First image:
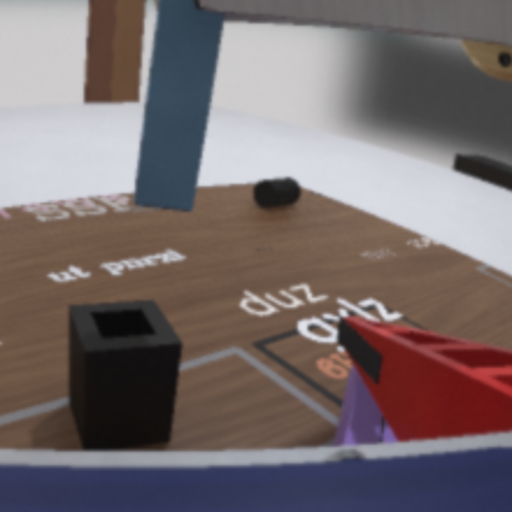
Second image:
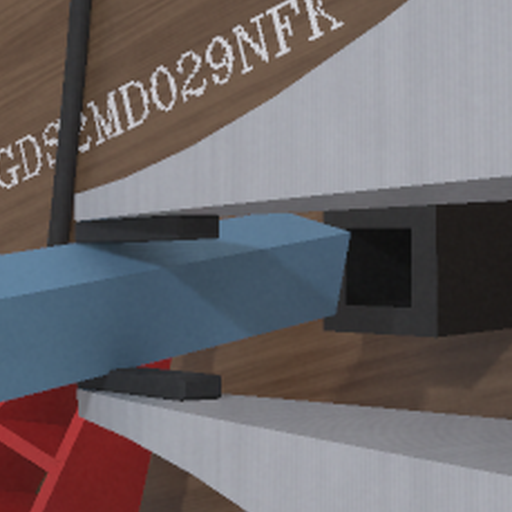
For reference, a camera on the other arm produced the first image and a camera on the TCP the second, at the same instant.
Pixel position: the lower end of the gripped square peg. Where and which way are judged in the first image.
x=162, y=200
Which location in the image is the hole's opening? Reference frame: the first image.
x=122, y=323
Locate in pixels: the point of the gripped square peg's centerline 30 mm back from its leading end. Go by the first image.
x=184, y=48
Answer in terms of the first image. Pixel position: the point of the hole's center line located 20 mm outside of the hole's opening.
x=128, y=232
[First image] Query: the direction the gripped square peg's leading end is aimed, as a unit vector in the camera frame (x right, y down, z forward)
[-0.12, 0.83, 0.55]
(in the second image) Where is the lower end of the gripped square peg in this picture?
x=310, y=261
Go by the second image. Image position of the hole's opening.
x=377, y=267
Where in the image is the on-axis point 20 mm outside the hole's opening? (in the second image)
x=295, y=271
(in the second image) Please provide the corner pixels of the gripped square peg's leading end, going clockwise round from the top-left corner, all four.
x=286, y=215, x=348, y=235, x=335, y=307, x=275, y=285
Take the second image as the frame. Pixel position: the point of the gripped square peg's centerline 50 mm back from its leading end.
x=41, y=317
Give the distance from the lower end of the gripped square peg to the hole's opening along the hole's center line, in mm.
26.0 mm
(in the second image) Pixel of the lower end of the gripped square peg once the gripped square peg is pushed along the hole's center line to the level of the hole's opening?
x=419, y=256
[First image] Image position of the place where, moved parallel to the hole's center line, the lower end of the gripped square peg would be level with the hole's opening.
x=152, y=316
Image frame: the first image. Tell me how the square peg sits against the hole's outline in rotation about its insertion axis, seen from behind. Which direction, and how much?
Clockwise, 16 degrees
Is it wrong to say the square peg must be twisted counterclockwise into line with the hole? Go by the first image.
No
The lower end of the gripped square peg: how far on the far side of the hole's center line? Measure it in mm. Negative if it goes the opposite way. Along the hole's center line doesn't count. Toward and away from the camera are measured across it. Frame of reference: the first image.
3.8
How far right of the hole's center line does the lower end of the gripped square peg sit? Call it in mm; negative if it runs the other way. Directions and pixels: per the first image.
6.2
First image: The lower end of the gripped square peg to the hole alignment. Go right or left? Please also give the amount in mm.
left, 6.2 mm
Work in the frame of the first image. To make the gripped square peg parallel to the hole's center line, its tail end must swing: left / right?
left
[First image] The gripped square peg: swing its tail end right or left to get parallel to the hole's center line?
left
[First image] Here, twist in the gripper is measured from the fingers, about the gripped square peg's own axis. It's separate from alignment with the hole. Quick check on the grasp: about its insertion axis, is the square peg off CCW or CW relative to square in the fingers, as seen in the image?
CW
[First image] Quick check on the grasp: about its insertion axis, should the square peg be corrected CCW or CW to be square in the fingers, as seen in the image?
CCW
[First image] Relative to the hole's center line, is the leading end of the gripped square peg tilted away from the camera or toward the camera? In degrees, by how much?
away, 5°
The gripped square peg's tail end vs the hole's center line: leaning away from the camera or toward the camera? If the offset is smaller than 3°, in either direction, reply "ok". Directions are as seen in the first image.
toward
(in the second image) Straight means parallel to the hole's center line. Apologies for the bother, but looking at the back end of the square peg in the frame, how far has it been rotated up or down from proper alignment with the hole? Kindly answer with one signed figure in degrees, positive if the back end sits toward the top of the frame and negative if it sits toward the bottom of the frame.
-5°
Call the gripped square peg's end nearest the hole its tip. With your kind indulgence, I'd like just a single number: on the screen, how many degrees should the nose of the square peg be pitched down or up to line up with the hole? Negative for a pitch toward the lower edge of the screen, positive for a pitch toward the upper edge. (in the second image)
-5°
